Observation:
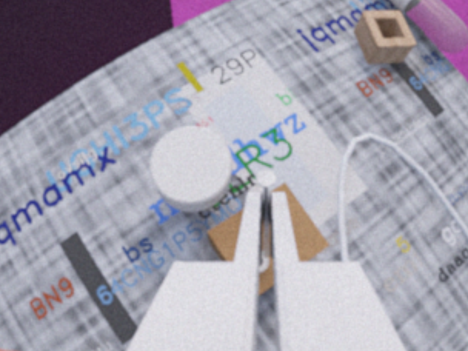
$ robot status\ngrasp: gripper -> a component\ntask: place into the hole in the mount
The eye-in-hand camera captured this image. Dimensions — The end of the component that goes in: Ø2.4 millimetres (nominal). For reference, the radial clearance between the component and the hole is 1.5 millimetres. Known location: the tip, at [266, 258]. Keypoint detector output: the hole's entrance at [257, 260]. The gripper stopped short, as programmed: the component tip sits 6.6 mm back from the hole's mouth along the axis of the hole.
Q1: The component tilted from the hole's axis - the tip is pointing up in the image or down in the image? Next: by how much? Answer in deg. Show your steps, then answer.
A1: Tip at [266, 258]
50 mm back along its center line: [266, 198]
If it were straight, that would be at [286, 238]
The difference has a component of 41.2 px up in the image
At about 3.27 px/mm, that's 41.2 / 3.27 = 12.6 mm
Its top leans asin(12.6 / 50) = 15° that way, so its tip points down in the image
So: Down, 15 degrees
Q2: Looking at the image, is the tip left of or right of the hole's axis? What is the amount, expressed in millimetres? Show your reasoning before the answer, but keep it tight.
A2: Tip at [266, 258], hole at [257, 260]
Gap along the axis ≈ 6.6 mm
Pushed straight in, it lands at [264, 260]
Its miss has a component of 7.2 px right
Scale that way ≈ 2.3 px/mm
Offset = 7.2 / 2.3 = 3.1 mm
So: Right, 3.1 mm
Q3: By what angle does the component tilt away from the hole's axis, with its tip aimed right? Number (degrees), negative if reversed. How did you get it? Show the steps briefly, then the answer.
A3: Tip at [266, 258]
50 mm back along its center line: [266, 198]
If it were straight, that would be at [286, 238]
The difference has a component of 19.5 px left
At about 3.31 px/mm, that's 19.5 / 3.31 = 5.9 mm
Its top leans asin(5.9 / 50) = 7° that way, so its tip points right
So: 7
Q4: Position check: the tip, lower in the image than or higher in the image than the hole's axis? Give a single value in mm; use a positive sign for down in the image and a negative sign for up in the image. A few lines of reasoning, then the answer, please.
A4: Tip at [266, 258], hole at [257, 260]
Gap along the axis ≈ 6.6 mm
Pushed straight in, it lands at [264, 260]
Its miss has a component of 0.9 px up in the image
Scale that way ≈ 2.29 px/mm
Offset = 0.9 / 2.29 = 0.4 mm
So: -0.4
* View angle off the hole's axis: 8 degrees
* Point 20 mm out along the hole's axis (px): [262, 255]
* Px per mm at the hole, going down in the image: 2.3
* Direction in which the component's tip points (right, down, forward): [0.00, 0.46, 0.89]
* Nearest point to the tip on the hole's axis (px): [258, 259]
